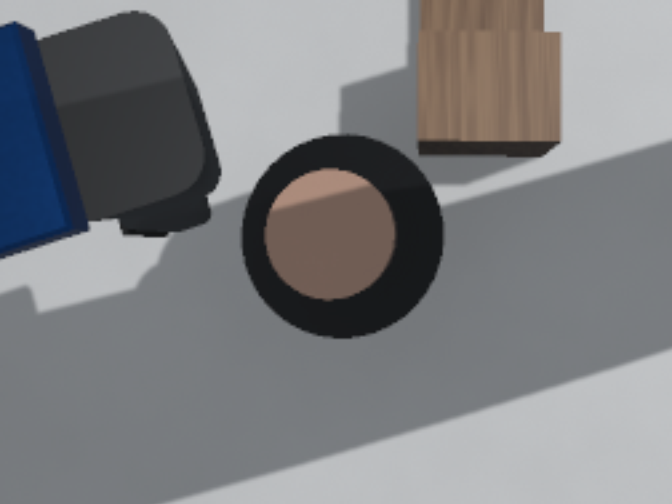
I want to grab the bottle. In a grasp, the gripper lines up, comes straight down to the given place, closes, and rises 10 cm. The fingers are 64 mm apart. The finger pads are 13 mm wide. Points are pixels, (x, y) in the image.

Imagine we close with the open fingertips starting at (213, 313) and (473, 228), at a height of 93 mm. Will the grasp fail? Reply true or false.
false
